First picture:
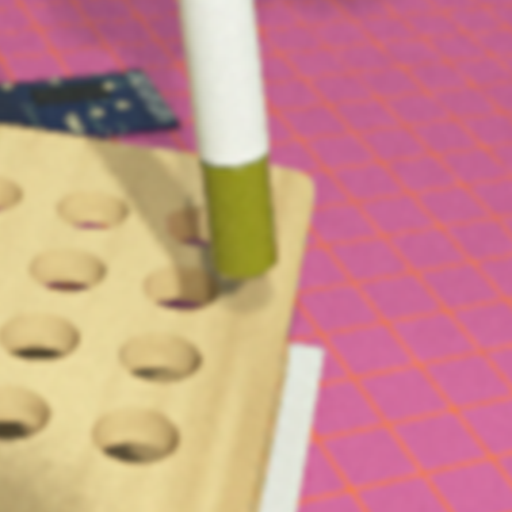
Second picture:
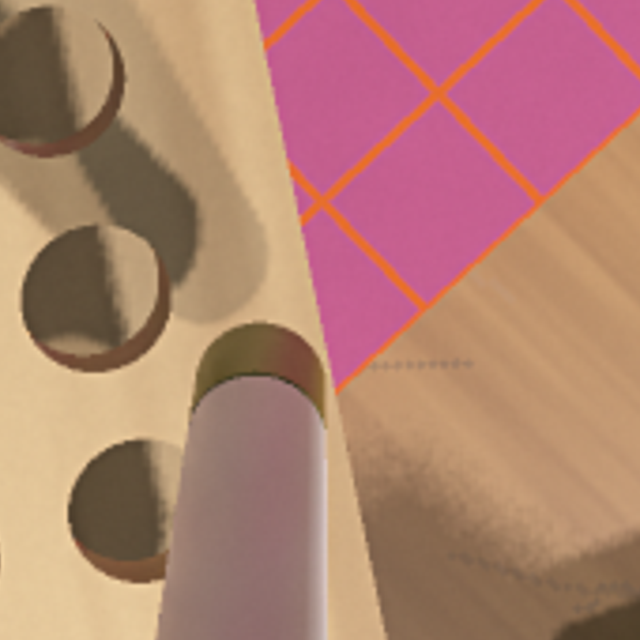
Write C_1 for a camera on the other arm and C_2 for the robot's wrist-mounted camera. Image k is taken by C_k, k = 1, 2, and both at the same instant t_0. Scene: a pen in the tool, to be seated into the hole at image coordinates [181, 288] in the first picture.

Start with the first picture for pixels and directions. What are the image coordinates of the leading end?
(246, 268)

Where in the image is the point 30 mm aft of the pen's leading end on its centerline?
(217, 18)

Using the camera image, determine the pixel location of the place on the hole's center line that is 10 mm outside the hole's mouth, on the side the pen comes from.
(188, 216)

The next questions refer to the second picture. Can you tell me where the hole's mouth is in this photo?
(96, 299)

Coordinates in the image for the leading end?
(260, 381)

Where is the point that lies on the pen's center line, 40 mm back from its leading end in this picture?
(246, 569)

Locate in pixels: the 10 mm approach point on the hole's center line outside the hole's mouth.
(121, 335)

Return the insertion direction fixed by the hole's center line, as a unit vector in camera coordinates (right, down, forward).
[0.00, -0.19, 0.98]

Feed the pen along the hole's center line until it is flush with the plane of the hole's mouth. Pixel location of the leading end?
(236, 351)

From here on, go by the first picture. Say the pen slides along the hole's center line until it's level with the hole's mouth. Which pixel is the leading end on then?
(239, 324)

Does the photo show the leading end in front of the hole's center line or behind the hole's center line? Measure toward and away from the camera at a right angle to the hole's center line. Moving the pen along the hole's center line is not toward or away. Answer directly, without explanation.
In front

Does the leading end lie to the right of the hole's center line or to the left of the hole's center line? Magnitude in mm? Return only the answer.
Right, 7 mm

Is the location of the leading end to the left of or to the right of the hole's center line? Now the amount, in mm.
Right, 7 mm

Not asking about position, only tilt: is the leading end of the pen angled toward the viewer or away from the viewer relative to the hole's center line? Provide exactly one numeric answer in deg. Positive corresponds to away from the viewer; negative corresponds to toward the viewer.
-4.0

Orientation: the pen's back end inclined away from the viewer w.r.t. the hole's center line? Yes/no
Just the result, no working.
Yes

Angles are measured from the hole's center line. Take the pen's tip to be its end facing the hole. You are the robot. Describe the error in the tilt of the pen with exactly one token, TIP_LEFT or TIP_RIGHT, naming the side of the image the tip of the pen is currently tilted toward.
TIP_RIGHT

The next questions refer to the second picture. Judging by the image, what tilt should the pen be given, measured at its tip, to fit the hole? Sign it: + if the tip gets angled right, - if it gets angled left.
-11.9°

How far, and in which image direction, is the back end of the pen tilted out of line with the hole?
11.9° to the left
